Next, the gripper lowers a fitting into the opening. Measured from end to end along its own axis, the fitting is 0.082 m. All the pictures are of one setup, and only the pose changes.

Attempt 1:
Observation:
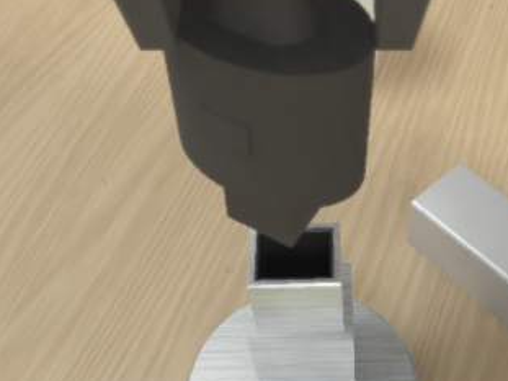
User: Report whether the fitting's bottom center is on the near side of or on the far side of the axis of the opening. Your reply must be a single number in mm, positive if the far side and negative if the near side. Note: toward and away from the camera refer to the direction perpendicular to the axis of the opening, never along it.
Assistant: +2.0

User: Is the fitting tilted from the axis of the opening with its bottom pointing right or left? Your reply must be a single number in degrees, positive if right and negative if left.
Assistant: -3

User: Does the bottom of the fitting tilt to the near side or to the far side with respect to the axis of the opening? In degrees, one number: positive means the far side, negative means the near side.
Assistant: -1

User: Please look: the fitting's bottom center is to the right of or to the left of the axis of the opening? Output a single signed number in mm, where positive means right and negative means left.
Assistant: -2.6

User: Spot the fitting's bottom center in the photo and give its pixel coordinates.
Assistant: (274, 214)

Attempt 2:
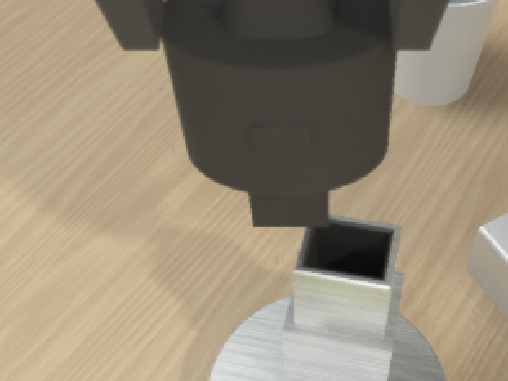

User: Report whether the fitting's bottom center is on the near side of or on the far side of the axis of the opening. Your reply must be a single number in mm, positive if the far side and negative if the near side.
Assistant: +6.4

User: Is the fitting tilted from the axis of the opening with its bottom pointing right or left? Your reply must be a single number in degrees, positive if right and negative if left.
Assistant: +1

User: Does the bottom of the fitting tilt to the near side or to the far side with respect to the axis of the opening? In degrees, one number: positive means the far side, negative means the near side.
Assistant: +3

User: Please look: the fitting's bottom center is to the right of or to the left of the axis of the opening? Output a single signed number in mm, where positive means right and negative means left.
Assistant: -10.6

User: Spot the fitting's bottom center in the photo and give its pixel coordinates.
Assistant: (291, 205)

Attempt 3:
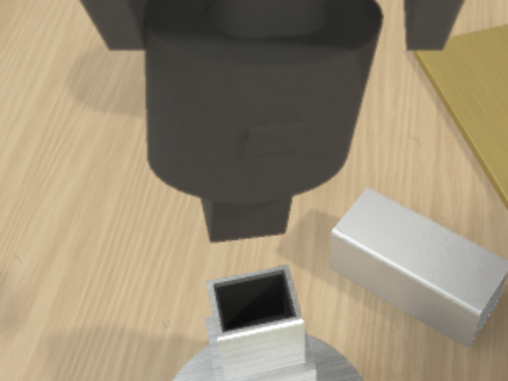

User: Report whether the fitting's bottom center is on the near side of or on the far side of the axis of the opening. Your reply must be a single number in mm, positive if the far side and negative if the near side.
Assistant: +2.3

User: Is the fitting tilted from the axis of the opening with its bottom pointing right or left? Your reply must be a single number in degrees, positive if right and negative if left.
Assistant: -9

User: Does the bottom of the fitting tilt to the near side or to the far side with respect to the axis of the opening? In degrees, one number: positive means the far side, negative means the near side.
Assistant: -1

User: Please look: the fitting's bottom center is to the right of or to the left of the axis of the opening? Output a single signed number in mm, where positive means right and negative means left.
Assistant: -0.3

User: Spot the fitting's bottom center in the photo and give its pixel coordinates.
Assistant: (242, 217)

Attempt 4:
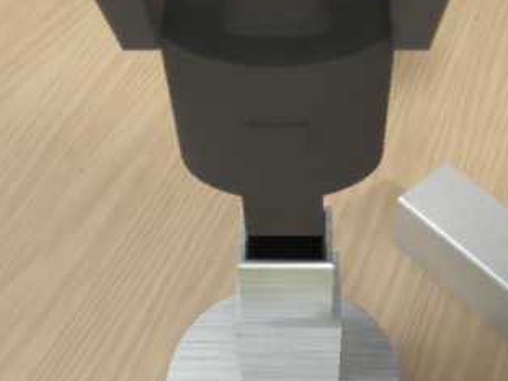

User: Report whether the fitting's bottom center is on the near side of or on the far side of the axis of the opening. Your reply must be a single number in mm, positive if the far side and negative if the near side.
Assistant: 0.0

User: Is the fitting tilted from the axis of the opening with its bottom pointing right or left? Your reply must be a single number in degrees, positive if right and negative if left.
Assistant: 0

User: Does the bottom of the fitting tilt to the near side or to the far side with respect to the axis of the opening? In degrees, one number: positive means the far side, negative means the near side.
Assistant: 0

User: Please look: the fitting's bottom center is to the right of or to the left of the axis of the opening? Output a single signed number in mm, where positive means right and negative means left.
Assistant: 0.0

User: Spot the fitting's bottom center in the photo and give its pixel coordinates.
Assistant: (285, 214)

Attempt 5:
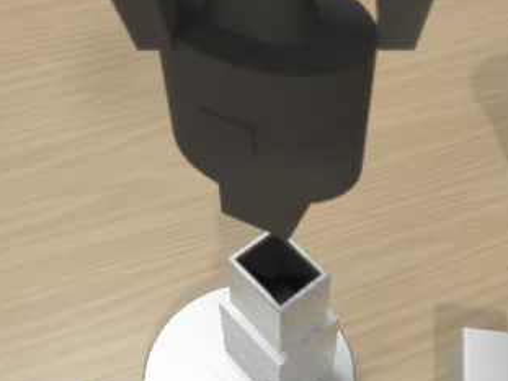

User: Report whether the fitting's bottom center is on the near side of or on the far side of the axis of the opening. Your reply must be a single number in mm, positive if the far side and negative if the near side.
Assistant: -3.1

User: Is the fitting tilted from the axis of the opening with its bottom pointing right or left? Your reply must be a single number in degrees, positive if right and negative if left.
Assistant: 0

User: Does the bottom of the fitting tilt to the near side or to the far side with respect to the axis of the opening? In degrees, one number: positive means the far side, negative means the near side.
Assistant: 0

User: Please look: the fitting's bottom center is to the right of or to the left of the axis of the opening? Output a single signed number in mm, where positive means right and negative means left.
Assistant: -1.8

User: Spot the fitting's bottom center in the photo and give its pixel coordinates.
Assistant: (267, 207)

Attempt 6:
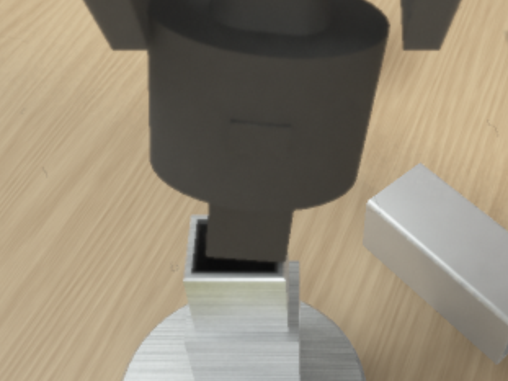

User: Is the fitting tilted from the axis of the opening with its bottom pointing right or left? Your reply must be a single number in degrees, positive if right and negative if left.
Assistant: -8

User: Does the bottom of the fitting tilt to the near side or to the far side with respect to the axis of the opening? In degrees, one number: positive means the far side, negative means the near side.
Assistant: -8

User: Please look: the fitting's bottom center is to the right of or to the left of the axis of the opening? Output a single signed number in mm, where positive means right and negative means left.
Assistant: +2.0

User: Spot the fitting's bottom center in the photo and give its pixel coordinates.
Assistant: (247, 238)

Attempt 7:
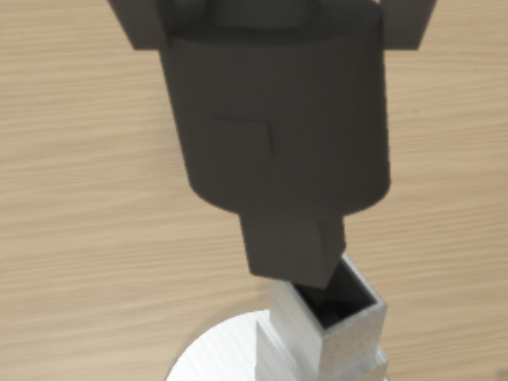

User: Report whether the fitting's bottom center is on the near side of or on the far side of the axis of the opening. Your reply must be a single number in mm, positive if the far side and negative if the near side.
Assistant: -3.7

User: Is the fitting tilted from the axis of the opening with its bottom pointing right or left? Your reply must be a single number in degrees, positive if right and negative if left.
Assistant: +10

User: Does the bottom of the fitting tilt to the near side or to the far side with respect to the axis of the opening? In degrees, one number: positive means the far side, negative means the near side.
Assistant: -13

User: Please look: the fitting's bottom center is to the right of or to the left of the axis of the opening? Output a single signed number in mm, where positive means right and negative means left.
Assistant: -5.7

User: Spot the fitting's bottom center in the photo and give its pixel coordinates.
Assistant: (298, 263)

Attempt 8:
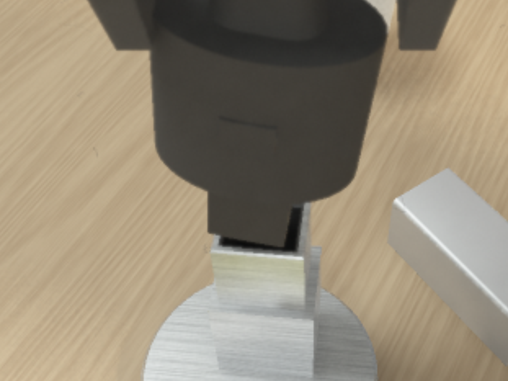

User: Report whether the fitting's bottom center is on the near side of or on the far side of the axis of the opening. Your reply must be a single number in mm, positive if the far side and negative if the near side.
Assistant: -4.4

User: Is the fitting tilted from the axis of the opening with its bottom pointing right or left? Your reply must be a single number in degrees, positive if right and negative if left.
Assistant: -6

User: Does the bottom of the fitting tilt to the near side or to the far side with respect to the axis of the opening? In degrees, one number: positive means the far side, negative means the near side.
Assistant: -1

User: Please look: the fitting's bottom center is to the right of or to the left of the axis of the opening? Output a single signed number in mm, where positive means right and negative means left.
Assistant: -2.0

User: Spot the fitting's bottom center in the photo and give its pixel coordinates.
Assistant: (250, 219)
